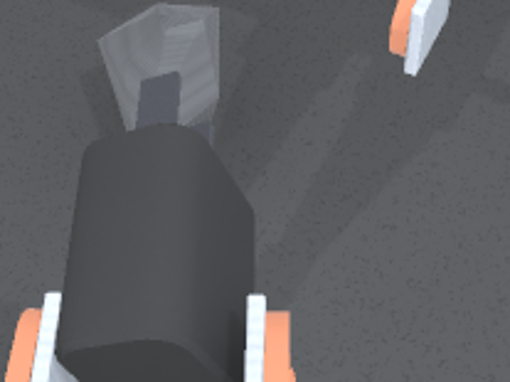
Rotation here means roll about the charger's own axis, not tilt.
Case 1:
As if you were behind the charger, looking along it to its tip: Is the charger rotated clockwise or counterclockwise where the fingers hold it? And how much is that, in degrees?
Counterclockwise, 19°
